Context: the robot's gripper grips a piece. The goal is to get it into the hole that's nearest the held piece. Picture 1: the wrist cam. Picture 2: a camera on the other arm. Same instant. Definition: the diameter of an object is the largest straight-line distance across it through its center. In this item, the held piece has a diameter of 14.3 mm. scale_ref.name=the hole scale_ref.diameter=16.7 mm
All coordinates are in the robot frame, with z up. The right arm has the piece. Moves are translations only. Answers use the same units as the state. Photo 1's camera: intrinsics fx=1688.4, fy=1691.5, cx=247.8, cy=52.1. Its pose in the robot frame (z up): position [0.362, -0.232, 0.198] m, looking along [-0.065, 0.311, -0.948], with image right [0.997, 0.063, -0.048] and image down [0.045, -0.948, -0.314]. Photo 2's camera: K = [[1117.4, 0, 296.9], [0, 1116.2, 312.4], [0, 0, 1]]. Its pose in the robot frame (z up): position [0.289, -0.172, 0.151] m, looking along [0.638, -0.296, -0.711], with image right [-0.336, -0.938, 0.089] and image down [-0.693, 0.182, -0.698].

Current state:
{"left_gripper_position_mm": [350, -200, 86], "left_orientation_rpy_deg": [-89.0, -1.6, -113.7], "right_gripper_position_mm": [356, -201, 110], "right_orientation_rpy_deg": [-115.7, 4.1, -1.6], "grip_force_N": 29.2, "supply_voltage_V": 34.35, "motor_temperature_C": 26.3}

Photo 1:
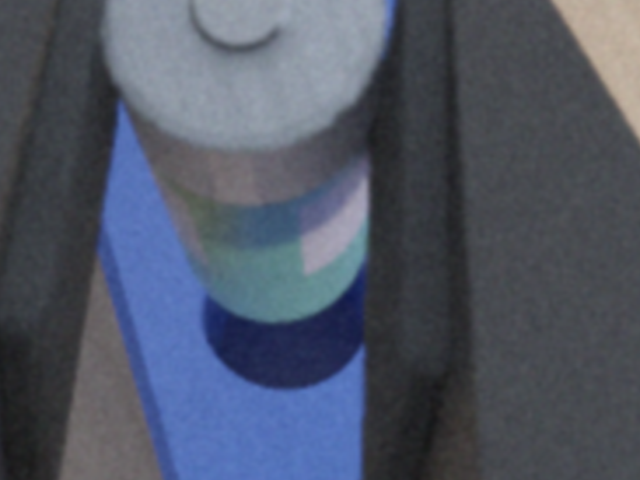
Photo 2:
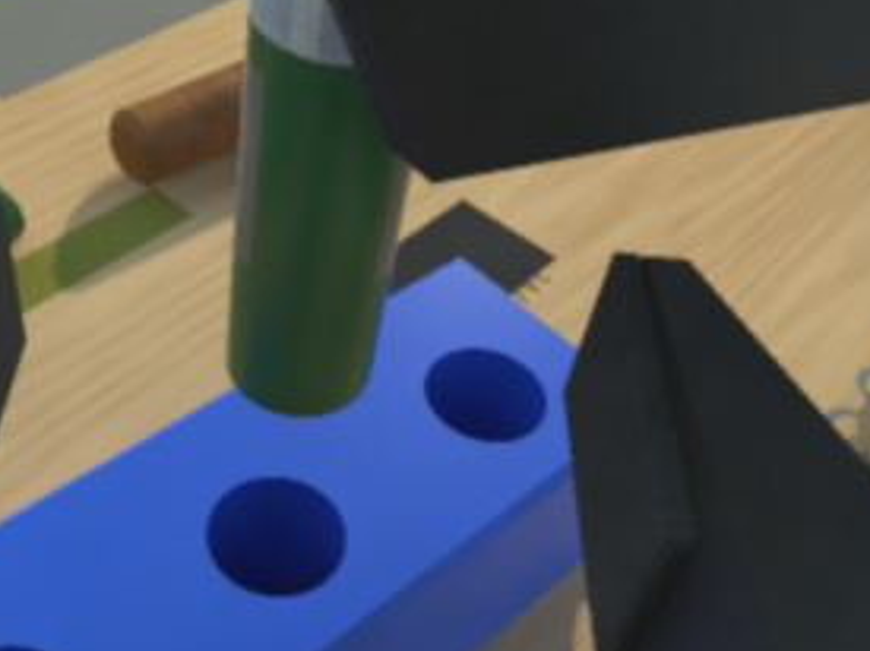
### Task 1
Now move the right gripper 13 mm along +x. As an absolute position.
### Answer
[369, -201, 110]
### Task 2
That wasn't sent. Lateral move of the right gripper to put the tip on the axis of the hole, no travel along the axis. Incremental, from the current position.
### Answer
[0, 0, 0]
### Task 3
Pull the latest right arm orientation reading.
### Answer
[-115.7, 4.1, -1.6]
